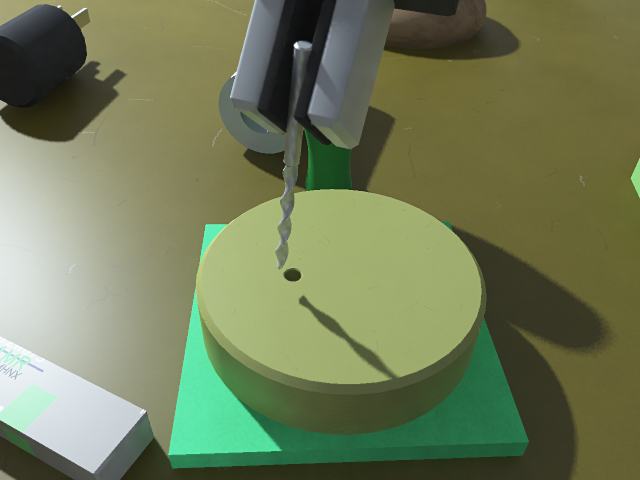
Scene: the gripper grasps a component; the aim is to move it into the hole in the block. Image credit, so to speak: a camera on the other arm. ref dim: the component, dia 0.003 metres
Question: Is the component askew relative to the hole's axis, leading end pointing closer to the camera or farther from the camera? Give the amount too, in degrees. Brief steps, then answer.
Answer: Leading end at (280, 264)
50 mm back along its center line: (302, 63)
If it were straight, that would be at (274, 48)
The difference has a component of 12.7 px closer to the camera
At about 2.39 px/mm, that's 12.7 / 2.39 = 5.3 mm
Its back end leans asin(5.3 / 50) = 6° that way, so its leading end points farther from the camera
Final answer: farther, 6°

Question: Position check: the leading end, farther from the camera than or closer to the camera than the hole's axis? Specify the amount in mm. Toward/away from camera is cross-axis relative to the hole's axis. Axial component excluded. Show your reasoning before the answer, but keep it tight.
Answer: Leading end at (280, 264), hole at (293, 274)
Gap along the axis ≈ 5.4 mm
Pushed straight in, it lands at (280, 281)
Its miss has a component of 6.8 px closer to the camera
Scale that way ≈ 2.97 px/mm
Offset = 6.8 / 2.97 = 2.3 mm
Final answer: closer, 2.3 mm

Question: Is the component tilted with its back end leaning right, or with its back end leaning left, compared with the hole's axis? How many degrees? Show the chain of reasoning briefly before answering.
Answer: Leading end at (280, 264)
50 mm back along its center line: (302, 63)
If it were straight, that would be at (274, 48)
The difference has a component of 27.3 px right
At about 6.0 px/mm, that's 27.3 / 6.0 = 4.6 mm
Its back end leans asin(4.6 / 50) = 5° that way, so its leading end points left
Final answer: right, 5°

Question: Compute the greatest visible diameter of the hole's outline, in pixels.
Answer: 17 px

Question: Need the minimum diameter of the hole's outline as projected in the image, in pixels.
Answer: 12 px

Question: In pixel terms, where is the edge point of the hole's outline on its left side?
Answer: (284, 274)

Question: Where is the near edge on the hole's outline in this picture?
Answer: (293, 280)

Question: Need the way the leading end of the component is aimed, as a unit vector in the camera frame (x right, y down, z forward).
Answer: [-0.12, 0.69, 0.71]

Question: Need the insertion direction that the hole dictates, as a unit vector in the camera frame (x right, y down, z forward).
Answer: [-0.02, 0.76, 0.64]

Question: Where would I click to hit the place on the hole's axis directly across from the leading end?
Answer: (292, 257)
